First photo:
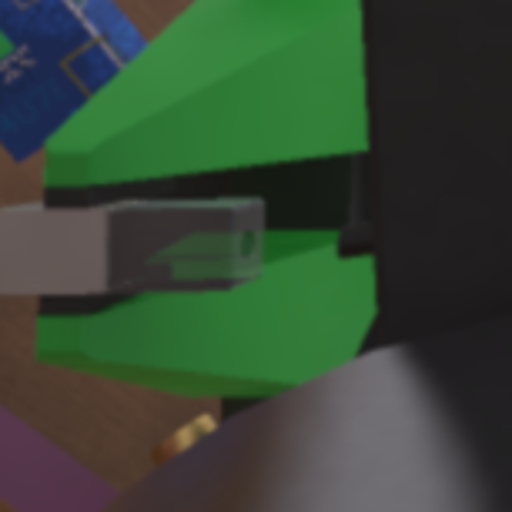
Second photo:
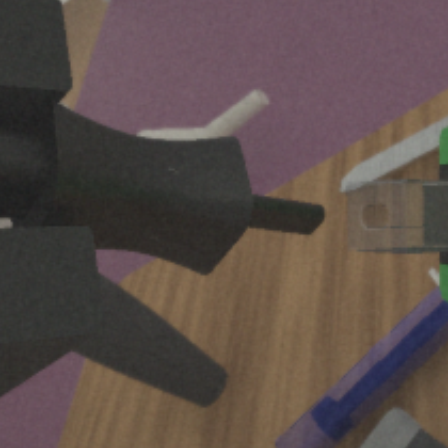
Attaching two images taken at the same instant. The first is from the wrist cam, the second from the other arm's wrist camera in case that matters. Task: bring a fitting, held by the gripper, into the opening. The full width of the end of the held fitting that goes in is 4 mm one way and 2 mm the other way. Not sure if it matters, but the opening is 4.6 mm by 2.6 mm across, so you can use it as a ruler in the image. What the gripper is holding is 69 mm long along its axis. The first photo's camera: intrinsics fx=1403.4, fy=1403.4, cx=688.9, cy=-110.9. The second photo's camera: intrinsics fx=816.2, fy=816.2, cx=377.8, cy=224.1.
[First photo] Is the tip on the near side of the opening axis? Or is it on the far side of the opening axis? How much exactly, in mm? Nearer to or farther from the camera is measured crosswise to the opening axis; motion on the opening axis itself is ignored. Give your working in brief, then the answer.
The first photo: tip at [340, 243], opening at [249, 243]
The second photo: tip at [315, 220], opening at [373, 216]
Let g be the gap along the axis, d the offset away from the first photo's camera, and s the offset downward in the first photo
s ≈ 0.1 mm
In the first photo it looks 8.7 mm out along the axis: 0.96 g + 0.3 d = 8.7
In the second photo it looks 5.9 mm out along the axis: 0.76 g - 0.65 d + 0.08 s = 5.9
Solving: g = 8.7 mm, d = 1.1 mm
=> far side, 1.1 mm
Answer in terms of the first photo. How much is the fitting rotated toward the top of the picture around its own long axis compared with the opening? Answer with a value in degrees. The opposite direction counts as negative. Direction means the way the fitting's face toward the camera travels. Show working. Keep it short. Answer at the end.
Across its tip, its midline runs from [338, 235] to [343, 250]
Matched to the opening, that would run from [339, 233] to [342, 253]
So it's rolled about 35° toward the bottom of the picture
=> -35
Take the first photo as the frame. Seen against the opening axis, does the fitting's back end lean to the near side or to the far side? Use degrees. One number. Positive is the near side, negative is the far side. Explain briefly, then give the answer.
Tip at [340, 243]
10 mm back along its center line: [439, 227]
If it were straight, that would be at [441, 241]
The difference has a component of 1.2 px to the near side
At about 1.79 px/mm, that's 1.2 / 1.79 = 0.7 mm
Its back end leans asin(0.7 / 10) = 4° that way, so its tip points to the far side
=> +4
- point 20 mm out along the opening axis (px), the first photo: [451, 240]
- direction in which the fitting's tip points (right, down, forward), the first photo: [-0.99, 0.16, 0.03]
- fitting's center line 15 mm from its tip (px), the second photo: [176, 200]
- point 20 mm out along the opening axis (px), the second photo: [210, 220]
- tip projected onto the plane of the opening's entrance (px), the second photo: [380, 218]
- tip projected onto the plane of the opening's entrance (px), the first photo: [253, 244]
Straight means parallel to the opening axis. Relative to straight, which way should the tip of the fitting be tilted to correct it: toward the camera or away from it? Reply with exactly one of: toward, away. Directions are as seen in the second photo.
away
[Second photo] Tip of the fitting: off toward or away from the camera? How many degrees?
Toward, 3°
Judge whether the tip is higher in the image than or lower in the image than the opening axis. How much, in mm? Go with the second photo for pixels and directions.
lower, 0.2 mm
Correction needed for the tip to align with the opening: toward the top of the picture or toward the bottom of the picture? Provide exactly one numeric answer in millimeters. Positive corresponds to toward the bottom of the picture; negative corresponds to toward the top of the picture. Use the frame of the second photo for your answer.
-0.2
